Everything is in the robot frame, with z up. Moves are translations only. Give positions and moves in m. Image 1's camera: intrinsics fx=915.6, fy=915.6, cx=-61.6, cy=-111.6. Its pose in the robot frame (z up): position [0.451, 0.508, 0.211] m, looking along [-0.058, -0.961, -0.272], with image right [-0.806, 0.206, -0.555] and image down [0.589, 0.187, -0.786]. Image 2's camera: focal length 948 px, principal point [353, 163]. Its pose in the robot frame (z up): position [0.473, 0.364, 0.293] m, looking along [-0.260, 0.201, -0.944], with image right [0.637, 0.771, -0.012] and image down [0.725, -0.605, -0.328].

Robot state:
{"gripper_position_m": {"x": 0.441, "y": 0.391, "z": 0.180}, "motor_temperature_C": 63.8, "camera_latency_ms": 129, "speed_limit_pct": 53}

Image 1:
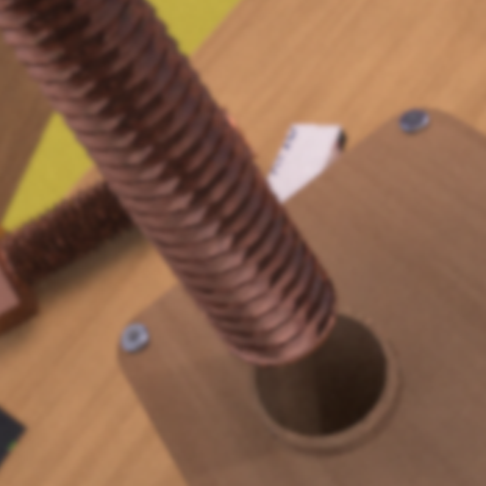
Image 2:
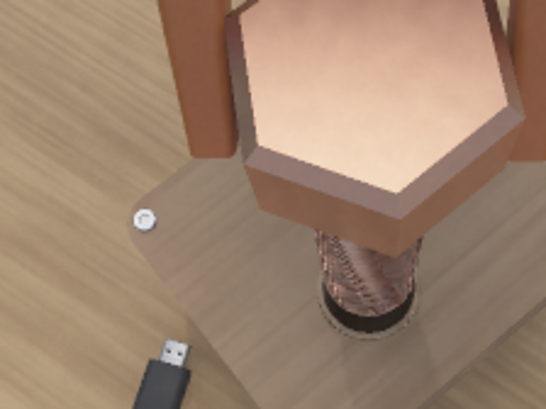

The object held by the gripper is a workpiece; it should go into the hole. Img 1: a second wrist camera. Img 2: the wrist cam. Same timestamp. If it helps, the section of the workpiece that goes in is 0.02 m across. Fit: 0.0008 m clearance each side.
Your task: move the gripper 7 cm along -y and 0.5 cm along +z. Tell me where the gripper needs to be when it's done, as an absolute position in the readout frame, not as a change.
{"x": 0.441, "y": 0.321, "z": 0.185}
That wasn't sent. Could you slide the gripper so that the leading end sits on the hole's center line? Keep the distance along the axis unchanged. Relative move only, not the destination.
{"x": 0.000, "y": 0.000, "z": 0.000}
